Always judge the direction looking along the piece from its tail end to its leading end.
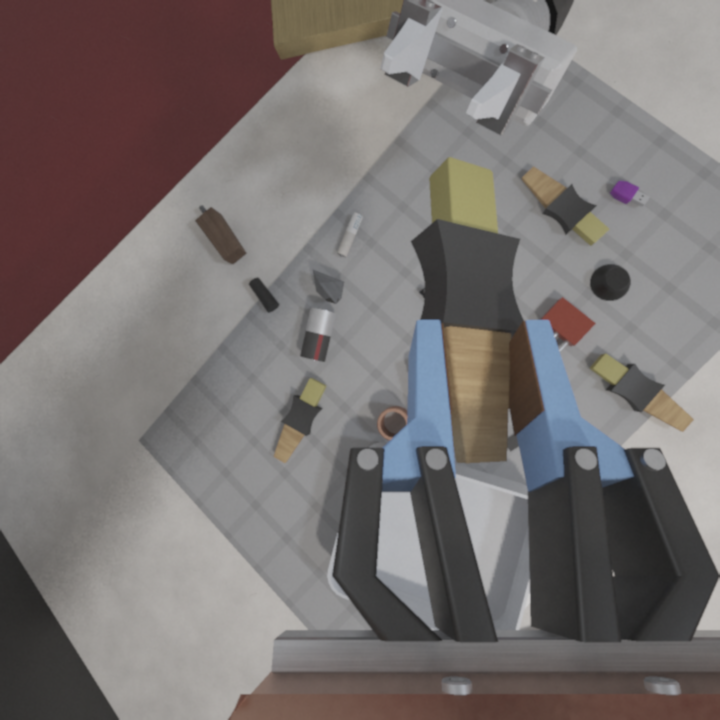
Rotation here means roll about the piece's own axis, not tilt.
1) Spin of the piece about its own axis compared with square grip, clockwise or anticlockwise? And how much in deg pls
Clockwise, 24°

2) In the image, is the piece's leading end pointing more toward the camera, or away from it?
Away

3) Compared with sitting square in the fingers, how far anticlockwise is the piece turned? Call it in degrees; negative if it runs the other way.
-24
